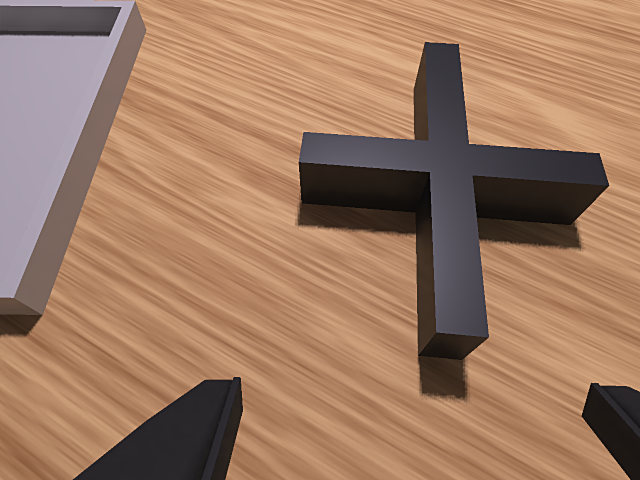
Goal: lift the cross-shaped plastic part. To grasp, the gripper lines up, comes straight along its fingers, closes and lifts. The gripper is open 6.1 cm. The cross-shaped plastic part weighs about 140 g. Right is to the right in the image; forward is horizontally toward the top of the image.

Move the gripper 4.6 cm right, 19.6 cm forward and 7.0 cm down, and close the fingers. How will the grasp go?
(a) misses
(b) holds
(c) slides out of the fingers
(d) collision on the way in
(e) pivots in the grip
b

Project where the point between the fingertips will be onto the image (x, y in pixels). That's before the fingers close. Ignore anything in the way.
[432, 46]

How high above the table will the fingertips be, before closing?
2.6 cm

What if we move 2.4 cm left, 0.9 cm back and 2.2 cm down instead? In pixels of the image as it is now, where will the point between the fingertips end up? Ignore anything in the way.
[283, 459]

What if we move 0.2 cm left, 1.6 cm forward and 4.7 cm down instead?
[370, 366]

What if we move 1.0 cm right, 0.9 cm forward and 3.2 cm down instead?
[422, 380]

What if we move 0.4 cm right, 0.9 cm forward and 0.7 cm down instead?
[422, 356]

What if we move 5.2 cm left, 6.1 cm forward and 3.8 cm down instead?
[213, 220]

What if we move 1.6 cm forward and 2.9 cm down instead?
[384, 350]
